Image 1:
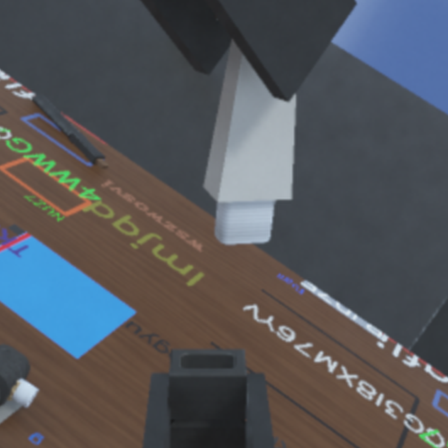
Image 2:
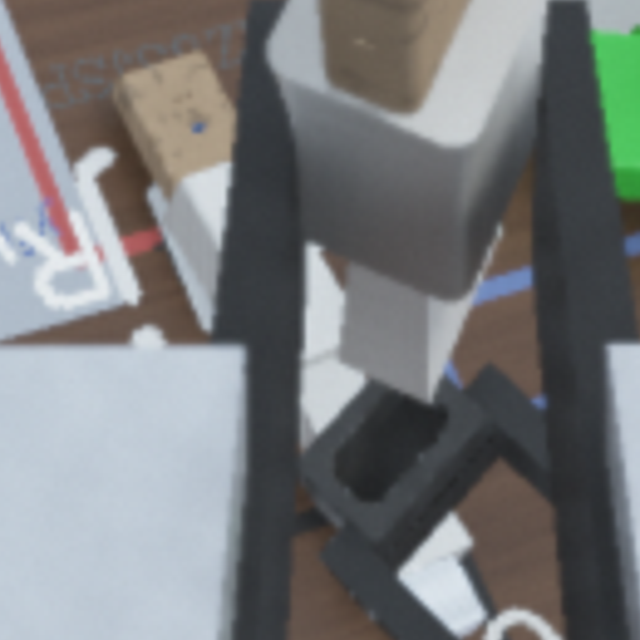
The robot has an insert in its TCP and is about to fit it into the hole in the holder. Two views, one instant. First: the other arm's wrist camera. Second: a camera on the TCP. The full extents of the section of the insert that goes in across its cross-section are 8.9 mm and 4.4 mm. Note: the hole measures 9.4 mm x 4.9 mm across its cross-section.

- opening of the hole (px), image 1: [207, 360]
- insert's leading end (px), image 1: [241, 238]
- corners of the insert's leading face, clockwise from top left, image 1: [213, 234], [260, 231], [270, 241], [222, 244]
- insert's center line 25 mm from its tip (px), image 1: [259, 91]
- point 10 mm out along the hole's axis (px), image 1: [207, 308]
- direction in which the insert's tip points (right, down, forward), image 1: [-0.10, 0.94, 0.33]
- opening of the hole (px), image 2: [389, 440]
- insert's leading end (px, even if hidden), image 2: [420, 326]
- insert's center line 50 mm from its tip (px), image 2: [419, 76]
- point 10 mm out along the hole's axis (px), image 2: [380, 418]
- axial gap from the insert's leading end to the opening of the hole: 23.0 mm
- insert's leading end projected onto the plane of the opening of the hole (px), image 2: [438, 384]
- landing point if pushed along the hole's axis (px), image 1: [240, 360]
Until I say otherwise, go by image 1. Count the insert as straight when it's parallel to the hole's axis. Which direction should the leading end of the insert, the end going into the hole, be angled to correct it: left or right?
right
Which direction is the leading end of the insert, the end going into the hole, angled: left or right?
left
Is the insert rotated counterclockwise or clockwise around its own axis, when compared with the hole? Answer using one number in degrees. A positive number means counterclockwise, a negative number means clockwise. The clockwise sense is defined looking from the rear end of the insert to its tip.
20
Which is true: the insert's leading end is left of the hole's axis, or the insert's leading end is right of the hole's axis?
right
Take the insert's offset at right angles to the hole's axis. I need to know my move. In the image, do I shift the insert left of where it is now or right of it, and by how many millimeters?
Left of it, 5.6 mm
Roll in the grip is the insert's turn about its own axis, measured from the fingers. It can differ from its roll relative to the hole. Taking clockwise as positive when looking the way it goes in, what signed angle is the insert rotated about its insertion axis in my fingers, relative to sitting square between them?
24°
